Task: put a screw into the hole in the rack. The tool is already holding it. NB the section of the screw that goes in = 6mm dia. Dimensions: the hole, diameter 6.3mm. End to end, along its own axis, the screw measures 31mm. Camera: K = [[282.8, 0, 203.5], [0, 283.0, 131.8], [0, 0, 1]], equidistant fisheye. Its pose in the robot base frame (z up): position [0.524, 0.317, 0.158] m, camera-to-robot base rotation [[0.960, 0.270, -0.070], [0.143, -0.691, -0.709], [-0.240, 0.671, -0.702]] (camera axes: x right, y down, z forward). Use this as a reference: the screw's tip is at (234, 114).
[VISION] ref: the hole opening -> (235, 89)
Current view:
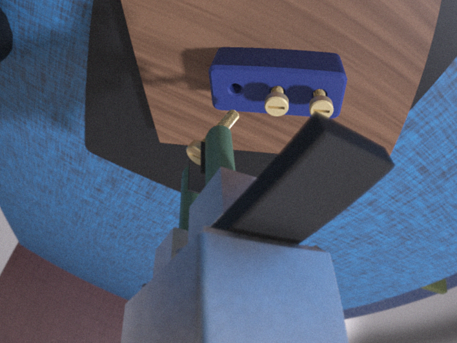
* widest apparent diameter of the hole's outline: 12 px
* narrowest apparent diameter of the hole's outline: 10 px
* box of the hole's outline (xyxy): [229, 84, 241, 94]
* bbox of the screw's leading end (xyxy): [229, 109, 239, 118]
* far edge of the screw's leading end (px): (233, 118)
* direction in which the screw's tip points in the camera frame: [0.58, -0.61, 0.54]
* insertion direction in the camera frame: [0.24, -0.67, 0.70]
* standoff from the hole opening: 11.7 mm
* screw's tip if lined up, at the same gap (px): (231, 103)
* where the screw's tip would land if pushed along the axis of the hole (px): (237, 100)

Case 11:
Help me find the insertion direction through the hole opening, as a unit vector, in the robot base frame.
[0.00, 0.00, -1.00]

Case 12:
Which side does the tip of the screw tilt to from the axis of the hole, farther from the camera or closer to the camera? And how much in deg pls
closer, 8 deg

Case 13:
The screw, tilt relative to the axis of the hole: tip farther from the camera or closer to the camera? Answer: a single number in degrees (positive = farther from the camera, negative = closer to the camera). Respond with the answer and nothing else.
-8

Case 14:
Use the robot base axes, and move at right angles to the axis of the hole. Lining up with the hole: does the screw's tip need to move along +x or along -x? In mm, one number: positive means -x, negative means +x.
+2.7

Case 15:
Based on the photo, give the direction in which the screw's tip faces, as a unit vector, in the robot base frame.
[0.35, 0.13, -0.93]

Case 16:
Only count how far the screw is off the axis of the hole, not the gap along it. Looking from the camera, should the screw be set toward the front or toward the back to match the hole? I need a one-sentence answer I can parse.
It should be set toward the front.

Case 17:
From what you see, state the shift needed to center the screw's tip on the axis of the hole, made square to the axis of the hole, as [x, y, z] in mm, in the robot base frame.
[-2.7, 5.9, 0.0]

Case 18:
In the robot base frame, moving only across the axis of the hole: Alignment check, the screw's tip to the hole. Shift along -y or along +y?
+y
